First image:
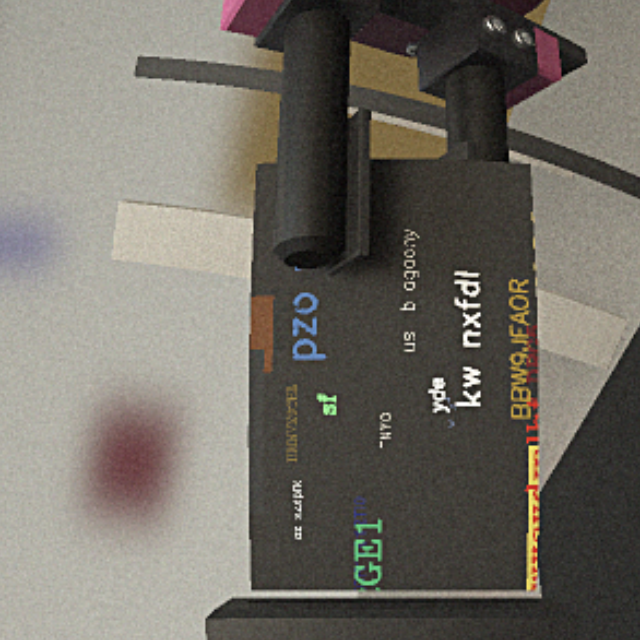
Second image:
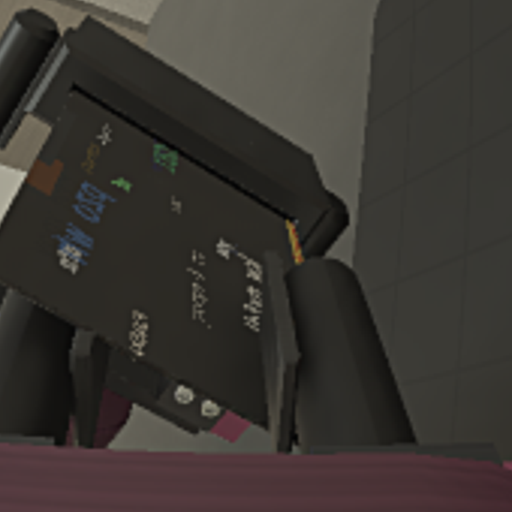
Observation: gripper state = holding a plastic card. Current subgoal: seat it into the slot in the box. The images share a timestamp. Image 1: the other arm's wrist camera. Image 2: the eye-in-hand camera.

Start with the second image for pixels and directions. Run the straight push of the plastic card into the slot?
Yes. It's lined up and straight, so guide it straight in.

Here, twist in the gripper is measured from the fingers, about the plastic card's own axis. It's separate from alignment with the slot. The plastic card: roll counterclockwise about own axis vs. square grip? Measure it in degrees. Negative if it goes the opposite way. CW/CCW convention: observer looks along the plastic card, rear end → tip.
-31
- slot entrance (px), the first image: [394, 601]
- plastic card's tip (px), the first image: [393, 590]
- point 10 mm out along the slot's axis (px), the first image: [394, 548]
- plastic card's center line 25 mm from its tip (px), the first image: [393, 455]
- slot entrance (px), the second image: [185, 157]
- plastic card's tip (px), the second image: [184, 160]
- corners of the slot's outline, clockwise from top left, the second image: [77, 86], [293, 219], [289, 226], [72, 93]
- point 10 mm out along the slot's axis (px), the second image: [184, 173]
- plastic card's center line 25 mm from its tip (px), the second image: [182, 202]
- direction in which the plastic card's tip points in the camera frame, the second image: [0.00, -0.29, 0.96]
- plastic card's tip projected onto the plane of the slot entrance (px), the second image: [184, 157]
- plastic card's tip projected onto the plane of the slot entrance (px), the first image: [393, 601]
